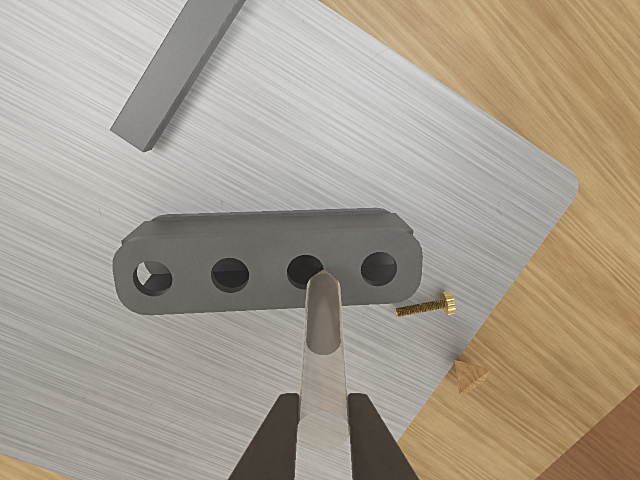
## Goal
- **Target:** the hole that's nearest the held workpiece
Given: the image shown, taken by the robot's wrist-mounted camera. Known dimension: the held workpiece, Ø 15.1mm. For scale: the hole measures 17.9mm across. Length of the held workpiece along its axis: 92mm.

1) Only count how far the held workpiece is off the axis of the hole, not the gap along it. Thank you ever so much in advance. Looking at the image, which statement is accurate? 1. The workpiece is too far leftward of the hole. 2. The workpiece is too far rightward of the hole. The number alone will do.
2
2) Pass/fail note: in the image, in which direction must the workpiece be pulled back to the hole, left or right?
Left
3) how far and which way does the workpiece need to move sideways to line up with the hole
8.3 mm left
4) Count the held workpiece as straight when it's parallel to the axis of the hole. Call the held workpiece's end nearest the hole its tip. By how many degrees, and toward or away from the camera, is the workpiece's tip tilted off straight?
6 degrees, toward the camera.
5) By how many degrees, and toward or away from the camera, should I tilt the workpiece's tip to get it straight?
6 degrees, away from the camera.
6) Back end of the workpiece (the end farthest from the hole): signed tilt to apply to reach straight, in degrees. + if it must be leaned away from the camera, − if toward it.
-6°
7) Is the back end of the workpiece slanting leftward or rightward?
It slants leftward.
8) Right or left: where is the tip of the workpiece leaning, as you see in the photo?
right
